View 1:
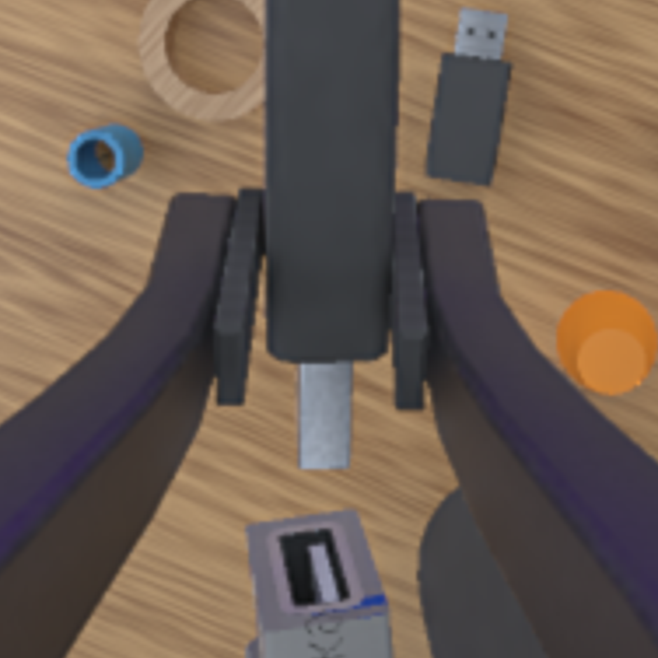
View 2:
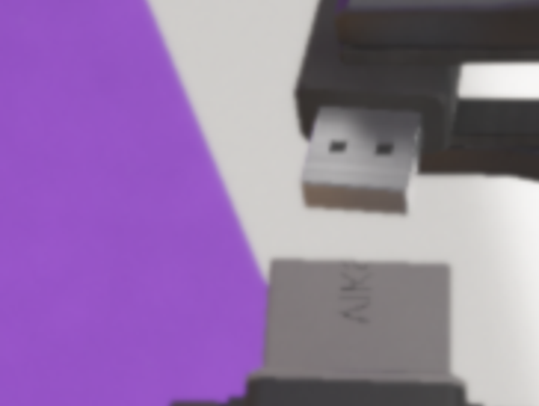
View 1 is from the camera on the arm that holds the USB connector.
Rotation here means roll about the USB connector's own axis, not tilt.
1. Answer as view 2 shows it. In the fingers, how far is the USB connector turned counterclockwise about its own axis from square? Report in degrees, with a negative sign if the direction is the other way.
-4
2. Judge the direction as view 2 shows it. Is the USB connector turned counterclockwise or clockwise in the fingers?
clockwise
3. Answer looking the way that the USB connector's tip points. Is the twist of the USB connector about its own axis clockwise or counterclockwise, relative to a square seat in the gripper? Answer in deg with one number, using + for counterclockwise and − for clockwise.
+4
